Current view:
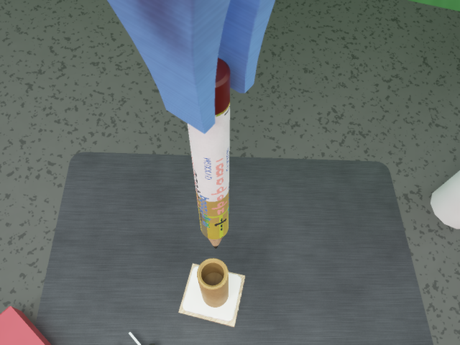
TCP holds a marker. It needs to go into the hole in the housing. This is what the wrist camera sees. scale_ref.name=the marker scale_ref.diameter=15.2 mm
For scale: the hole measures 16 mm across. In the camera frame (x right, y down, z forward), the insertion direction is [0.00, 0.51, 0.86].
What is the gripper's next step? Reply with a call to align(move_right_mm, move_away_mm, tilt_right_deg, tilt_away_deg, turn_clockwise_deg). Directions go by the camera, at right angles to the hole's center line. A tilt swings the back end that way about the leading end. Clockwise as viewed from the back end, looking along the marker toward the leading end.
align(-4.0, -4.0, -1, -3, 0)
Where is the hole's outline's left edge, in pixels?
[201, 274]
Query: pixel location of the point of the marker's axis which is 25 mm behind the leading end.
[214, 229]
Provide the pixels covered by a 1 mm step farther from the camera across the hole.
1.4
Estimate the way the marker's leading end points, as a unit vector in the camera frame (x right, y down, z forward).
[-0.01, 0.55, 0.83]
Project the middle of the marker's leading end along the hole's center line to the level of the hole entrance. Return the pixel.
[217, 267]
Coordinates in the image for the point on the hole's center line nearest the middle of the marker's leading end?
[209, 254]
